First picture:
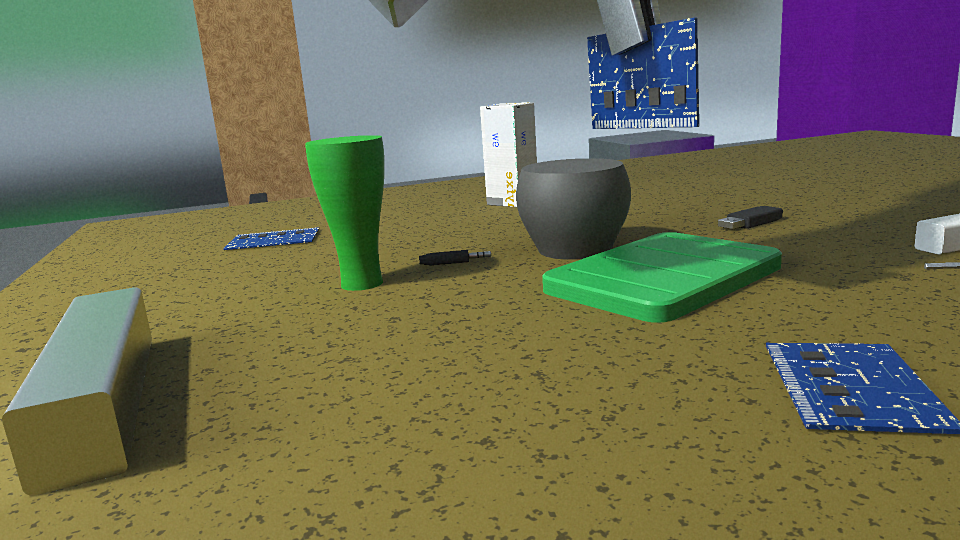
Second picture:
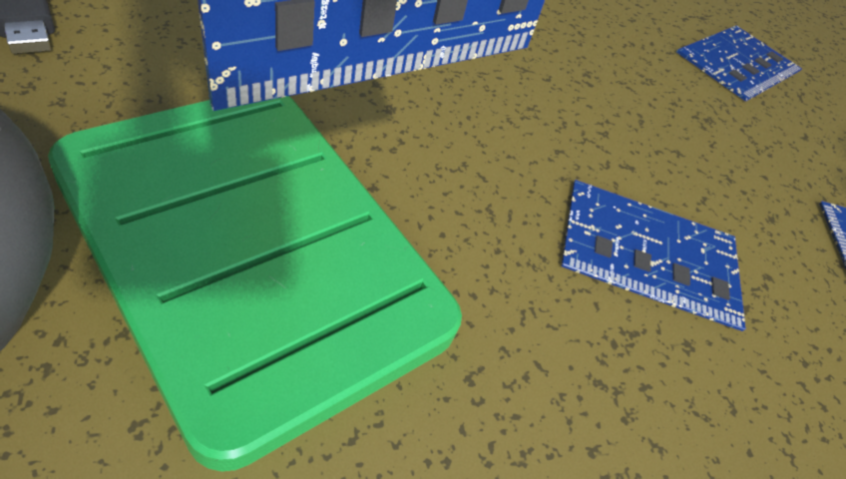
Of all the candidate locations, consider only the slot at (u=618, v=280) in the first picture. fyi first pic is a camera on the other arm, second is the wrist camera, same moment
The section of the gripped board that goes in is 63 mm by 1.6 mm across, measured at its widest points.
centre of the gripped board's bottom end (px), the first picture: [641, 128]
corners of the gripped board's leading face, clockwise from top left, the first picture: [593, 129], [596, 128], [697, 126], [694, 127]
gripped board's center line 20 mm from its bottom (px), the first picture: [639, 82]
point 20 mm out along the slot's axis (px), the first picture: [617, 240]
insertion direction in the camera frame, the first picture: [0.07, 0.96, 0.27]
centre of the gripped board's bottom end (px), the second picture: [388, 73]
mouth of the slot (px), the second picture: [328, 330]
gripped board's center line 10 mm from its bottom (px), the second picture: [396, 24]
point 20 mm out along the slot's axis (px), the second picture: [336, 287]
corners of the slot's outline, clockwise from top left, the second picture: [209, 384], [421, 281], [425, 286], [213, 392]
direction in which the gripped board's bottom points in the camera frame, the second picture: [-0.18, 0.61, 0.77]
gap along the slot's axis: 72.3 mm
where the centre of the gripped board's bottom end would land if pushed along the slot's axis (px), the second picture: [342, 295]
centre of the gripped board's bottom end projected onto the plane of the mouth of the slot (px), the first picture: [642, 279]
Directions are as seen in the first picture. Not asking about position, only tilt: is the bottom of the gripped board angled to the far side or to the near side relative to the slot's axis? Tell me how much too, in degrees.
1 deg to the near side
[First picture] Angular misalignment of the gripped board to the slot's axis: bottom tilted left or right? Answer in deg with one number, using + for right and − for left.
2
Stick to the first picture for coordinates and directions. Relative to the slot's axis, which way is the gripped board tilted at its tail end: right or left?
left
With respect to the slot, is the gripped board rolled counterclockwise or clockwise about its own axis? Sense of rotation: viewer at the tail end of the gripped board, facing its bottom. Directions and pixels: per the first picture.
clockwise
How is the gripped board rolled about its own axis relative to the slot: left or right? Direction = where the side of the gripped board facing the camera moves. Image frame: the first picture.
left
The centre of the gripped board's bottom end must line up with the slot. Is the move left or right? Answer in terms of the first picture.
left
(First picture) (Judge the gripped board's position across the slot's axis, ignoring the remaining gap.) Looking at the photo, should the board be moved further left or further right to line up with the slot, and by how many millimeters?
Further left, 11.6 mm
